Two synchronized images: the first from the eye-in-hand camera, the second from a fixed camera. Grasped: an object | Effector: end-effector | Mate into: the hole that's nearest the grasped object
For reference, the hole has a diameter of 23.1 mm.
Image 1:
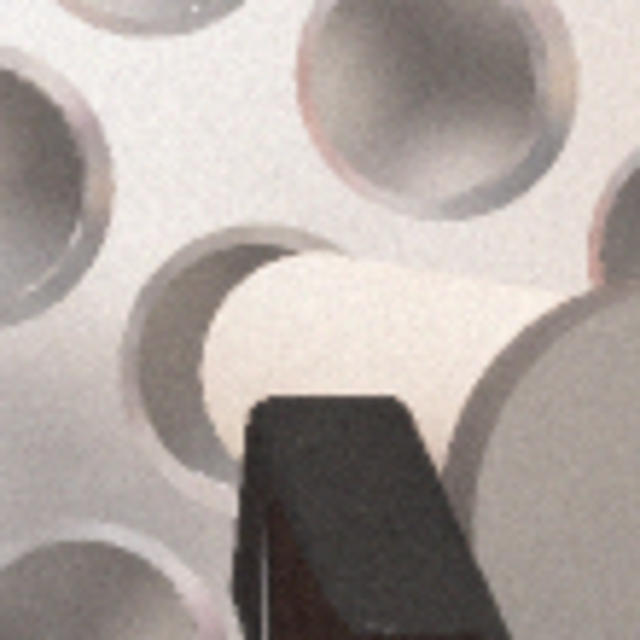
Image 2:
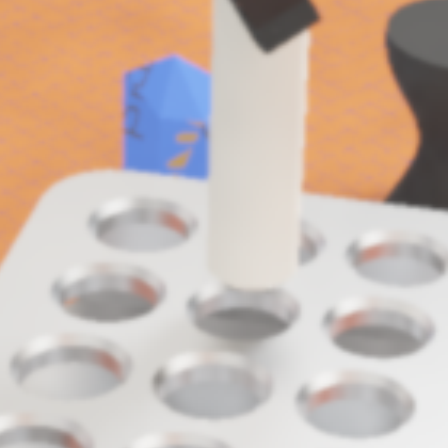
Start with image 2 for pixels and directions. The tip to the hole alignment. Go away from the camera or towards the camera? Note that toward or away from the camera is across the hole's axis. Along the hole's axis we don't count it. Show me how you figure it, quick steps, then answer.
Image 2: tip at (251, 268), hole at (243, 309)
Image 1: tip at (318, 373), hole at (263, 370)
Let g be the gap along the axis, d the offset away from image 2's camera, and s the offset to the right in image 2
s ≈ 1.6 mm
In image 2 it looks 9.6 mm out along the axis: 0.84 g + 0.54 d = 9.6
In image 1 it looks 4.4 mm out along the axis: 0.23 g - 0.97 d - 0.03 s = 4.4
Solving: g = 12.5 mm, d = -1.6 mm
=> away
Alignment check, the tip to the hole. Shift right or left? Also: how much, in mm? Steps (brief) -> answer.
Tip at (251, 268), hole at (243, 309)
Gap along the axis ≈ 12.4 mm
Pushed straight in, it lands at (250, 313)
Its miss has a component of 6.8 px right
Scale that way ≈ 4.3 px/mm
Offset = 6.8 / 4.3 = 1.6 mm
=> left, 1.6 mm
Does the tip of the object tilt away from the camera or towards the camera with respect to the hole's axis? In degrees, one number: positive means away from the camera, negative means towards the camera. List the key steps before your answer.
If it were straight, the object would be seen about 58° from end-on
It's seen about 59° from end-on
Its tail end leans 59 - 58 = 1° away from the camera, so its tip points towards the camera
=> -1
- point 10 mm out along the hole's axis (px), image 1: (288, 381)
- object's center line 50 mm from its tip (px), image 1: (500, 446)
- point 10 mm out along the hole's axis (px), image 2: (244, 273)
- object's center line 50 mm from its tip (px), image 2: (259, 75)
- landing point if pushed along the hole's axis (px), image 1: (285, 360)
